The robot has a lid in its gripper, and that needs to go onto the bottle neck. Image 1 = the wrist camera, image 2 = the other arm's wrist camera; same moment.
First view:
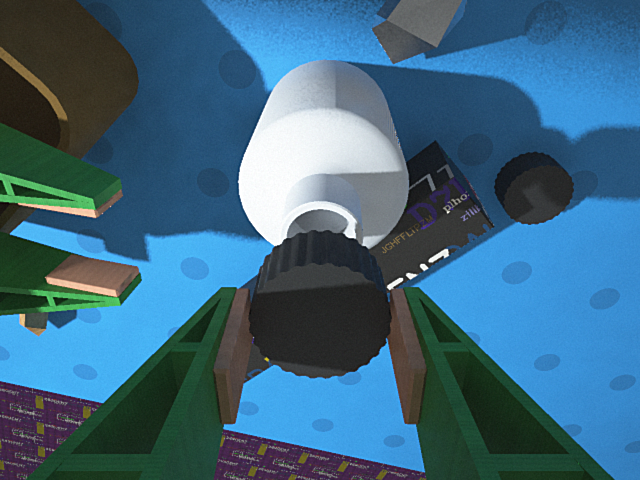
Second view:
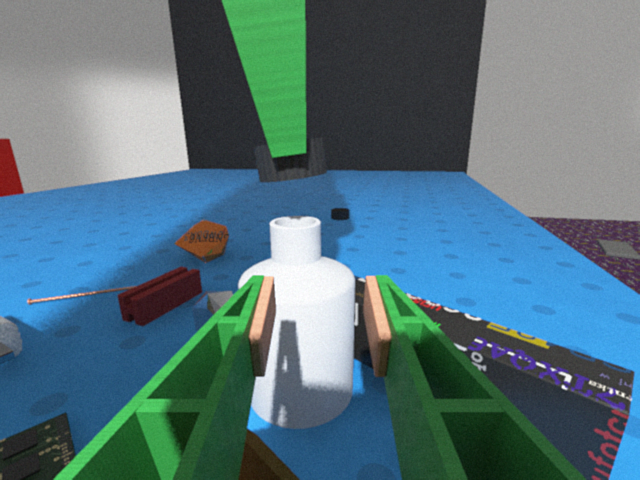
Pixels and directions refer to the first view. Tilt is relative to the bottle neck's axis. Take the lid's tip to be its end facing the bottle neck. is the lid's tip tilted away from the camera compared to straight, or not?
yes
